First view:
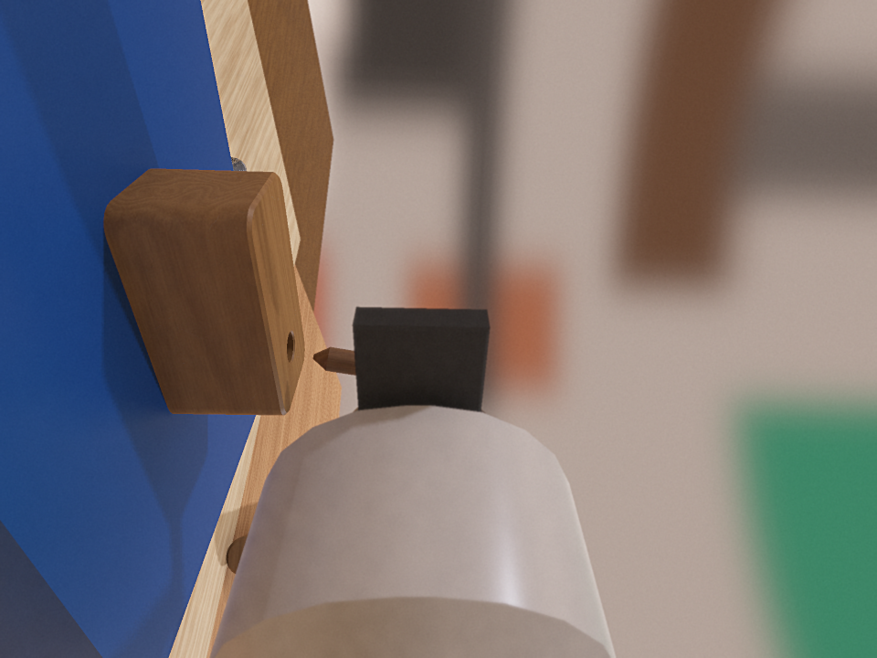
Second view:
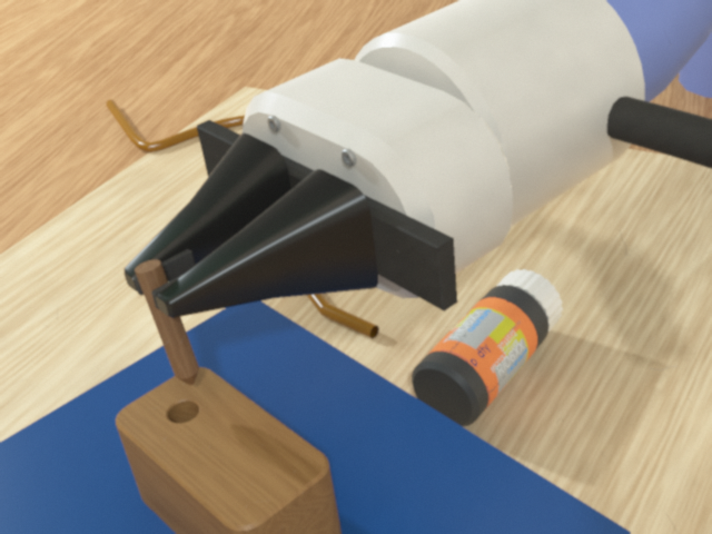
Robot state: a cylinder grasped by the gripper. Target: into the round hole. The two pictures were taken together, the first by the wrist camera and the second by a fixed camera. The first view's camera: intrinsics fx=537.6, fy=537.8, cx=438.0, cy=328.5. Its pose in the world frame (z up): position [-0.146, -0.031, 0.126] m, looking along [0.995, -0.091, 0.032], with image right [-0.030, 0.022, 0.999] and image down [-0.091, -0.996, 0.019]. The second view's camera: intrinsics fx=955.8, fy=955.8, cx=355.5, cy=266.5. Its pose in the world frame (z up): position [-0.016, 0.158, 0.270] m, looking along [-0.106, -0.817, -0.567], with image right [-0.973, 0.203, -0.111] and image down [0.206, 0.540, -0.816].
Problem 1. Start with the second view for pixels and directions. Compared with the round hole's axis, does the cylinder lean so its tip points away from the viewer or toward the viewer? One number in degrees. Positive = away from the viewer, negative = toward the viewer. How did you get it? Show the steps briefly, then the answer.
If it were straight, the cylinder would be seen about 51° from end-on
It's seen about 60° from end-on
Its rear end leans 60 - 51 = 9° away from the viewer, so its tip points toward the viewer
Answer: -9
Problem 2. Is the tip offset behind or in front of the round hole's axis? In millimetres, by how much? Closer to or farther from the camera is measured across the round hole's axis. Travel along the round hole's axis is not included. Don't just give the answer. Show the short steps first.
The second view: tip at (191, 383), round hole at (183, 411)
The first view: tip at (313, 356), round hole at (291, 347)
Let g be the gap along the axis, d the offset away from the second view's camera, and s the offset to the right in the second view
s ≈ 4.3 mm
In the second view it looks 6.5 mm out along the axis: 0.76 g + 0.65 d - 0.01 s = 6.5
In the first view it looks 2.6 mm across the axis (down is positive): 0.97 d + 0.25 s = 2.6
Solving: g = 7.3 mm, d = 1.6 mm
Answer: 1.6 mm behind
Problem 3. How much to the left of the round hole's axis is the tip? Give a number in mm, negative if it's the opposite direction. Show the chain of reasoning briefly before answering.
Tip at (191, 383), round hole at (183, 411)
Gap along the axis ≈ 7.3 mm
Pushed straight in, it lands at (197, 403)
Its miss has a component of 15.5 px to the right
Scale that way ≈ 3.6 px/mm
Offset = 15.5 / 3.6 = 4.3 mm
Answer: -4.3
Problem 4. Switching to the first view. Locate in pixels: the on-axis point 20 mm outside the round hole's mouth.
(359, 348)
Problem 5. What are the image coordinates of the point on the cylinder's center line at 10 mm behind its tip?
(348, 362)
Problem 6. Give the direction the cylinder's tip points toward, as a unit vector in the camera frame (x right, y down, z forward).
[-0.98, -0.17, -0.14]
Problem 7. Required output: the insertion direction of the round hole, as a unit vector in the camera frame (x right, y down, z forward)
[-1.00, -0.02, -0.03]
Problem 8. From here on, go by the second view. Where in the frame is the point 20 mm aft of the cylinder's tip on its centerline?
(169, 323)
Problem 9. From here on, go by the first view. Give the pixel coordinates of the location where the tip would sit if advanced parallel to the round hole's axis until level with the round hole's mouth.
(287, 356)
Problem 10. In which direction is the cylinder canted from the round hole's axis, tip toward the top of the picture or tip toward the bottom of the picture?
up
